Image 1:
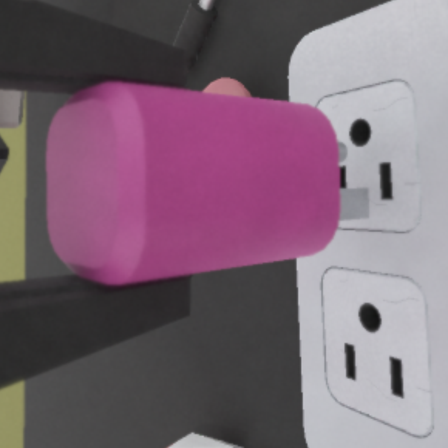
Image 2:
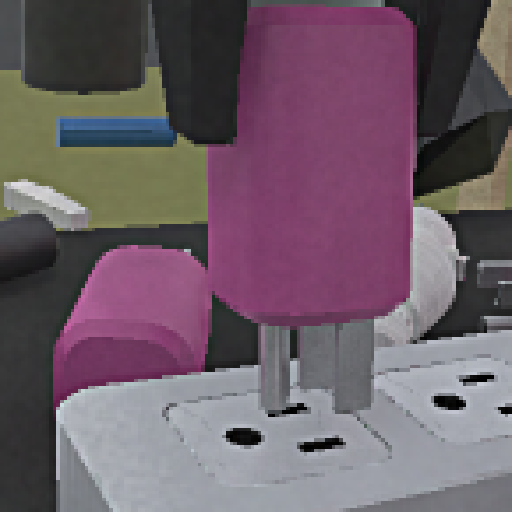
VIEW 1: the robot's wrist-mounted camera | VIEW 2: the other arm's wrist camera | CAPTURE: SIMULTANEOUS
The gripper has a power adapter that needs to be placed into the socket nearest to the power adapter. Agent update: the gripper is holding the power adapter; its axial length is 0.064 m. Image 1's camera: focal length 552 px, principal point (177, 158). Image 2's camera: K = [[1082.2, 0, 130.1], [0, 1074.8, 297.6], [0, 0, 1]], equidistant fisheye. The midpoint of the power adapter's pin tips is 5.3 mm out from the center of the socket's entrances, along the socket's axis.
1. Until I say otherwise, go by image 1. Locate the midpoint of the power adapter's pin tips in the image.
(340, 178)

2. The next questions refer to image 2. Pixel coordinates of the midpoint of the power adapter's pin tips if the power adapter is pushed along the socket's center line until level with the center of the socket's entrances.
(303, 431)

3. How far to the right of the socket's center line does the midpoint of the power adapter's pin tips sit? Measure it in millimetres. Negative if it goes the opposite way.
4.4

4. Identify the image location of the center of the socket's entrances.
(276, 431)

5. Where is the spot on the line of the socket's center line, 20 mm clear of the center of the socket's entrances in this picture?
(286, 321)

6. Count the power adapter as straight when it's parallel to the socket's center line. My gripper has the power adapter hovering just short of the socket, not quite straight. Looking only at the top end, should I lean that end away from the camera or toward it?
Toward the camera.

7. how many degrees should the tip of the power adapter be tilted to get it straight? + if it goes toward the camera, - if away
-8°

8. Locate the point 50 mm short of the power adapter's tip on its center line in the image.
(309, 96)

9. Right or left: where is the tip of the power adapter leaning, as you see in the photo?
right

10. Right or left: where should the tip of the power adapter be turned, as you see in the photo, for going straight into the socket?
left

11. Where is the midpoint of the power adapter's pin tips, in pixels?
(306, 403)

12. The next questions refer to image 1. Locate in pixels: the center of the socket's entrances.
(361, 158)

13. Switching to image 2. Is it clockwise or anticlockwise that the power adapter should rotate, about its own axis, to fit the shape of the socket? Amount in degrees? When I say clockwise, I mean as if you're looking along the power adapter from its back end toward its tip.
Anticlockwise, 1 degree

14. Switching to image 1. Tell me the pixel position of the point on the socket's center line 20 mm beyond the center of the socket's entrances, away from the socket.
(291, 158)

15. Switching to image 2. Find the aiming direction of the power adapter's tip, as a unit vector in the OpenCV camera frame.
[0.02, 0.97, 0.24]

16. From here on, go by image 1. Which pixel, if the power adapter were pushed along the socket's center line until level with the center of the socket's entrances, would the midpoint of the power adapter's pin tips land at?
(357, 178)

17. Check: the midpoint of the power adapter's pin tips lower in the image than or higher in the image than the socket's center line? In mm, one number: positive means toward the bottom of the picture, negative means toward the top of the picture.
4.4

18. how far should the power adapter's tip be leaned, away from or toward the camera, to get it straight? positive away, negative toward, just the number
-9°

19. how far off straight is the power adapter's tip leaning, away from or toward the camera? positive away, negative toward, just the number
+9°
